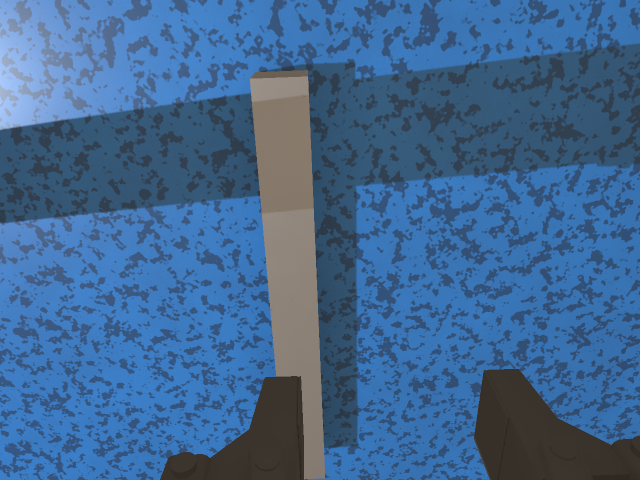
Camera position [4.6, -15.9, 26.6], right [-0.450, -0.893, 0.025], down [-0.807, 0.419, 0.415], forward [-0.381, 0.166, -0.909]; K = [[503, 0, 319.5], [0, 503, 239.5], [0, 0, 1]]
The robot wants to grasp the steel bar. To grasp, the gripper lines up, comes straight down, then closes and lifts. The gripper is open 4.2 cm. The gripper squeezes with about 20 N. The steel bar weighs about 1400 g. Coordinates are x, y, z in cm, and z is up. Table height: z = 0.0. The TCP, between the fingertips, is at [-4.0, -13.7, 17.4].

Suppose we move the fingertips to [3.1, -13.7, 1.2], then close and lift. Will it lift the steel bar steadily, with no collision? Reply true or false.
false

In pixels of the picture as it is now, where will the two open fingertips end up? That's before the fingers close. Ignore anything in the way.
[236, 63] and [324, 61]

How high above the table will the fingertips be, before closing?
1.2 cm

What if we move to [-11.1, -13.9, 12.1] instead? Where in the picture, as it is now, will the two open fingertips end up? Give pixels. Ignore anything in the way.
[394, 434] and [502, 431]

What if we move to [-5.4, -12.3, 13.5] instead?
[286, 370] and [415, 365]

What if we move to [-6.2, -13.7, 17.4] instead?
[343, 470] and [507, 465]

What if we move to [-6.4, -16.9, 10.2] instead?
[409, 286] and [520, 283]
